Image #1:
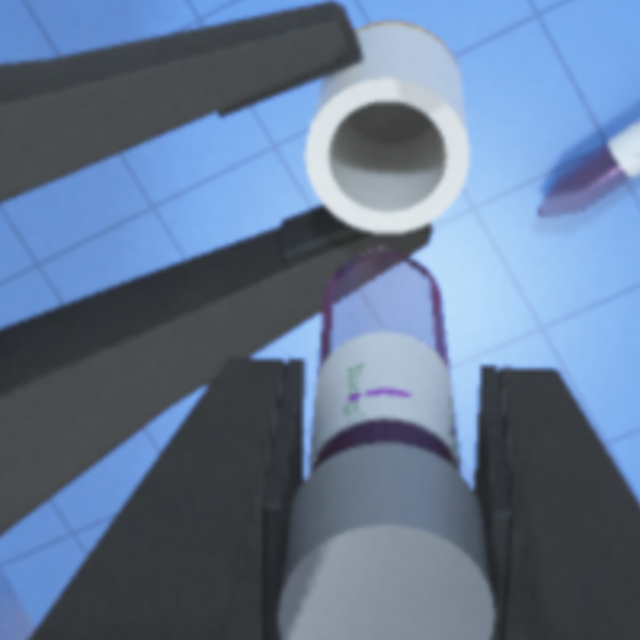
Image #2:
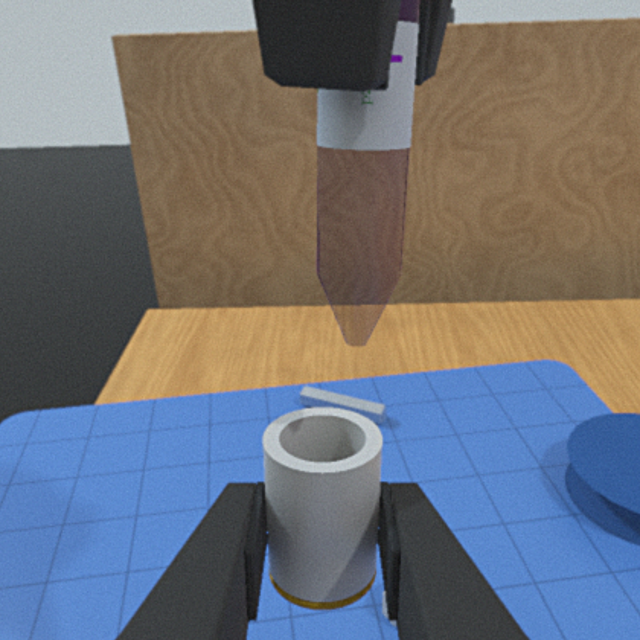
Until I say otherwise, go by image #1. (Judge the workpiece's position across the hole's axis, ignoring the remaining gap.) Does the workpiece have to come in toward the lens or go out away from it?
in
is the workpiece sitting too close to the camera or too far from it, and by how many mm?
too far from the camera, 4.9 mm
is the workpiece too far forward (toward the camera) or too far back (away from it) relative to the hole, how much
too far back, 4.9 mm
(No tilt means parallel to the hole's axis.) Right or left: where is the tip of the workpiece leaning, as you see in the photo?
left
